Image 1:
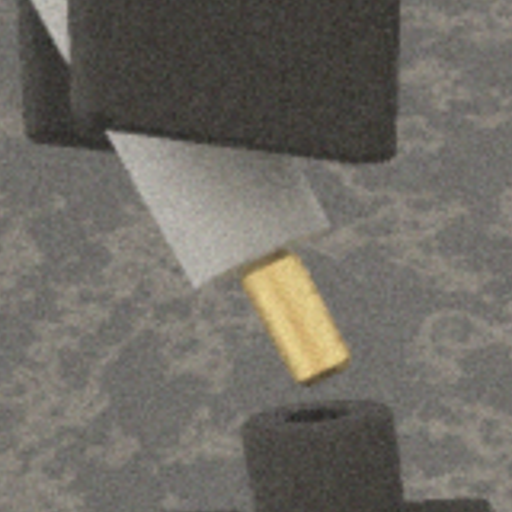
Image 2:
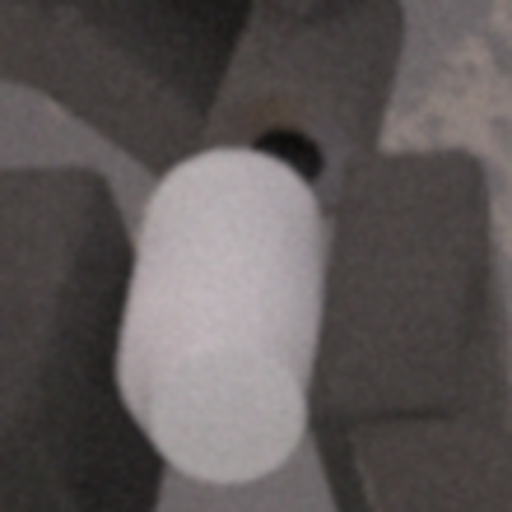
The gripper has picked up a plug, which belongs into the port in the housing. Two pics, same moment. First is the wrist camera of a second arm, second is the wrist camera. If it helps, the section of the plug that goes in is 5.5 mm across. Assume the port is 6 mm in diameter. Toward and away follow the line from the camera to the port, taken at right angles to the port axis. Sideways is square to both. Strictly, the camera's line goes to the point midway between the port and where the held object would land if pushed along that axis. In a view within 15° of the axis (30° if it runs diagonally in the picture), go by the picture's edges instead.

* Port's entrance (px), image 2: (287, 158)
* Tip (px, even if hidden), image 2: (235, 190)

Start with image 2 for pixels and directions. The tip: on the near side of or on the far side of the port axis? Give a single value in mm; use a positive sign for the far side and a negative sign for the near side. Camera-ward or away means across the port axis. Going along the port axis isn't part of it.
1.8

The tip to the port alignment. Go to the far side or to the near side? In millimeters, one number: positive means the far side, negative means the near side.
-1.8
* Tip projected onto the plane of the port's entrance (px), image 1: (334, 421)
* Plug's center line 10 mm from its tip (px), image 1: (270, 269)

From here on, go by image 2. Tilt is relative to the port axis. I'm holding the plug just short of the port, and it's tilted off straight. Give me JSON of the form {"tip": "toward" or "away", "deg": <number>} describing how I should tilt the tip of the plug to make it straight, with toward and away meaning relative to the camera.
{"tip": "toward", "deg": 21}

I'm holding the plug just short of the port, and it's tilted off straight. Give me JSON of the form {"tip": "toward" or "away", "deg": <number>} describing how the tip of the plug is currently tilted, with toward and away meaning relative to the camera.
{"tip": "away", "deg": 21}
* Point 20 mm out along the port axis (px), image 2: (238, 312)
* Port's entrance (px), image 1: (317, 415)
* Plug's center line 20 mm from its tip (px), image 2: (233, 273)
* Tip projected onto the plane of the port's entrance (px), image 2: (245, 162)
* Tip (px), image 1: (328, 377)

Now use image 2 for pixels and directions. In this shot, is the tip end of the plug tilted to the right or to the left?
It's tilted to the left.
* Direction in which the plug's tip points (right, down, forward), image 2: [-0.24, -0.33, 0.91]
